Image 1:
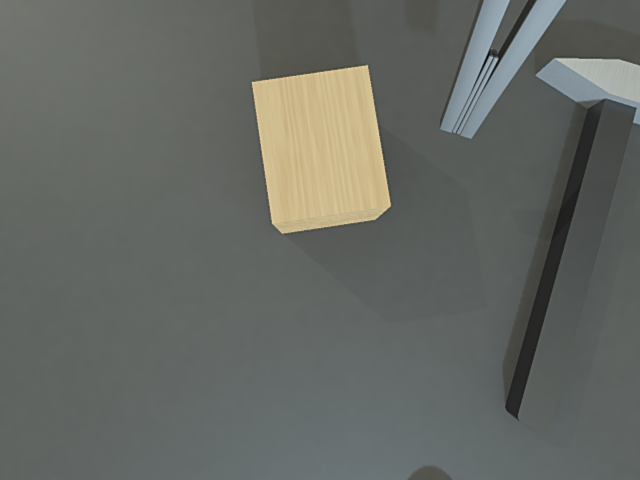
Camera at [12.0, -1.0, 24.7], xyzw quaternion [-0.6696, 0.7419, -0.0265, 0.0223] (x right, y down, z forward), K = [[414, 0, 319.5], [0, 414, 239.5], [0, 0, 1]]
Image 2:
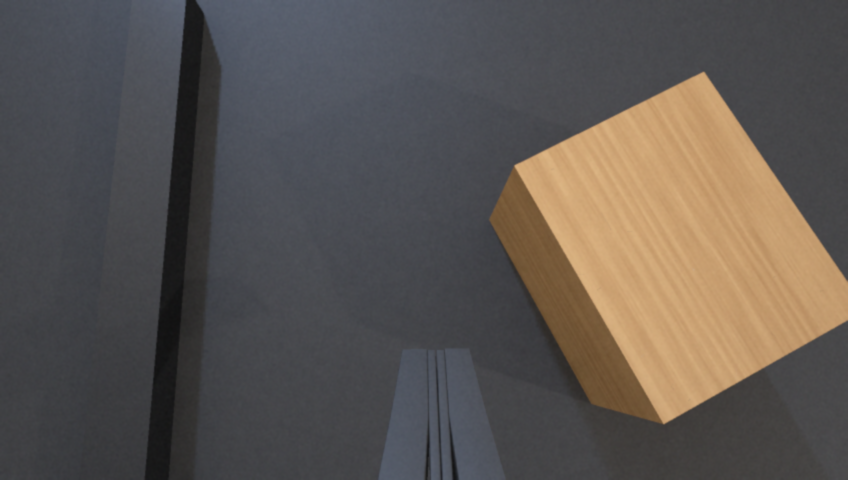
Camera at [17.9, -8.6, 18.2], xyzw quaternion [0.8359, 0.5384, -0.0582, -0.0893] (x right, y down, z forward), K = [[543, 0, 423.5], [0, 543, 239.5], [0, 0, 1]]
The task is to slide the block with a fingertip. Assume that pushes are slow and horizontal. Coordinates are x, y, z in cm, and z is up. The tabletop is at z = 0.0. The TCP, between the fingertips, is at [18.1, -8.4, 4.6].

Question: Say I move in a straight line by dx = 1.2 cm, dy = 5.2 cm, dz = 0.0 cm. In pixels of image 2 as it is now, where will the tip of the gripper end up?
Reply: [645, 320]

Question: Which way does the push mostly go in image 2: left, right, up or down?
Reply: right

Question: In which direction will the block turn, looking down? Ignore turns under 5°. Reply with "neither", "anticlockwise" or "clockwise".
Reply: anticlockwise
